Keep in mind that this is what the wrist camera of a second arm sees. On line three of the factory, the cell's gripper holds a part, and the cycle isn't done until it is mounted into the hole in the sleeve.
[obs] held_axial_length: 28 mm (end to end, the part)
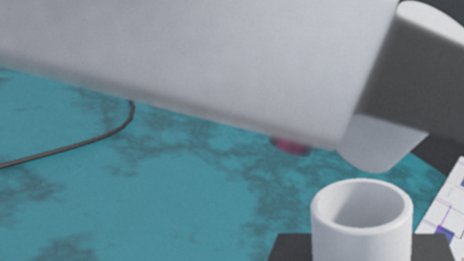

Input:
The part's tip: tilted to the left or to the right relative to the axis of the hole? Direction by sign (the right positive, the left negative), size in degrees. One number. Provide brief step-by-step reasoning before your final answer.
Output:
Tip at (362, 142)
10 mm back along its center line: (388, 109)
If it were straight, that would be at (362, 96)
The difference has a component of 25.8 px to the right
At about 5.17 px/mm, that's 25.8 / 5.17 = 5.0 mm
Its rear end leans asin(5.0 / 10) = 30° that way, so its tip points to the left
Answer: -30

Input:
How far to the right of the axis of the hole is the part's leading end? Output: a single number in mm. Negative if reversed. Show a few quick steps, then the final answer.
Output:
Tip at (362, 142), hole at (361, 203)
Gap along the axis ≈ 14.3 mm
Pushed straight in, it lands at (362, 202)
Its miss has a component of 0.7 px to the right
Scale that way ≈ 4.68 px/mm
Offset = 0.7 / 4.68 = 0.1 mm
Answer: 0.1

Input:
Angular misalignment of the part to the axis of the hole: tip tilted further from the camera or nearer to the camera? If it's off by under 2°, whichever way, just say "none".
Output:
further
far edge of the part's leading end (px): (367, 120)
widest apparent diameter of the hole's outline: 87 px
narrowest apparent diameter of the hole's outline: 47 px
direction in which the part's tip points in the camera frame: [-0.50, 0.66, 0.56]
